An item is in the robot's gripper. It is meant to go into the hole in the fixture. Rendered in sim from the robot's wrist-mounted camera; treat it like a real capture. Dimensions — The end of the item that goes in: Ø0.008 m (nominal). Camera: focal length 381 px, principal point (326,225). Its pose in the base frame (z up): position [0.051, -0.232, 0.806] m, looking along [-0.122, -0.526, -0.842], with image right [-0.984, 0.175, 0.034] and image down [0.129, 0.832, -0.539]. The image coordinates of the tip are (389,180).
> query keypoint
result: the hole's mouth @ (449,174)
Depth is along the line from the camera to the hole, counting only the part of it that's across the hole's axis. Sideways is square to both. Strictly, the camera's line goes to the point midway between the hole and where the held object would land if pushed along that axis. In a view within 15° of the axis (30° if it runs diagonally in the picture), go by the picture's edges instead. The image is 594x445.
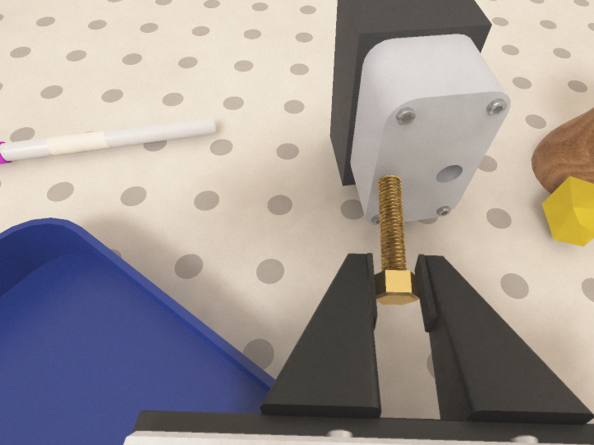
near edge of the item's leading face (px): (386,174)
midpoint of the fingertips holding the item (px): (393,261)
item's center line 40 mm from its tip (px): (395,294)
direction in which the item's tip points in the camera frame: [0.03, -0.91, 0.42]
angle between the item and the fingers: 21°
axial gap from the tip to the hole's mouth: 1.0 mm
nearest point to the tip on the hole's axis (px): (450,176)
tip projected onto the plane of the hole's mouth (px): (388,178)
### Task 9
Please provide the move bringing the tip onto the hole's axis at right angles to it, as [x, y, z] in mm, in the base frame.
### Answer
[-22.6, 0.0, -1.8]
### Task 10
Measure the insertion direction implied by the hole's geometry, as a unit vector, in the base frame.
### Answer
[0.00, -1.00, 0.00]
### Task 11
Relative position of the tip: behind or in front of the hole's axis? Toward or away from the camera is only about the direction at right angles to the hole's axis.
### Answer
in front
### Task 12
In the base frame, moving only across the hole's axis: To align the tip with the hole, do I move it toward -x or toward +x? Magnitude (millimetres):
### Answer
-x, 22.6 mm
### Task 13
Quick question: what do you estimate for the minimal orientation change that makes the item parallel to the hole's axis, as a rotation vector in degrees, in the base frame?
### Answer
[8, 0, 11]
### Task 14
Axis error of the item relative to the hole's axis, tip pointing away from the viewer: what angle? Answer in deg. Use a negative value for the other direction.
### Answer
-2
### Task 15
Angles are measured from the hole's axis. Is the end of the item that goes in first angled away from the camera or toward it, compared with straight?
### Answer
toward
